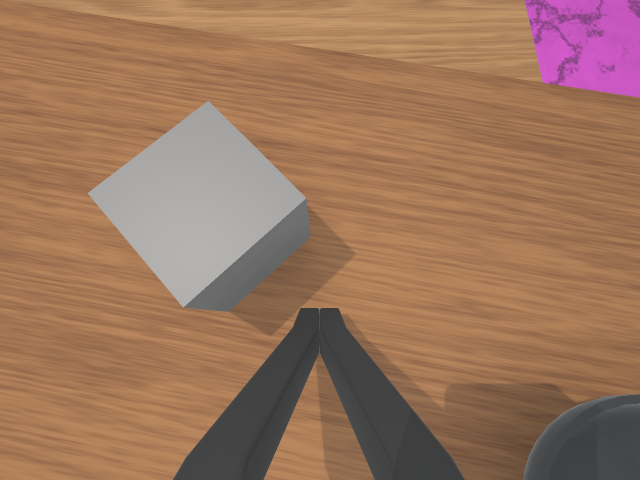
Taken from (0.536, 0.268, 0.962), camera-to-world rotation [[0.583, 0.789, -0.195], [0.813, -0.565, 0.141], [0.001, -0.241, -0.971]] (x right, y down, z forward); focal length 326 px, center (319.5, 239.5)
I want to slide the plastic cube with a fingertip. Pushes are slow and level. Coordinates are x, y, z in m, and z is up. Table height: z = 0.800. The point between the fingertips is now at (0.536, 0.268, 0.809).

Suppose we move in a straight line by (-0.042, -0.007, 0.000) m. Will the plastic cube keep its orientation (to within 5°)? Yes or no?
Yes

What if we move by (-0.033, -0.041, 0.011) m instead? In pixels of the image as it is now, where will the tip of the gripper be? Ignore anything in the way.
(194, 313)
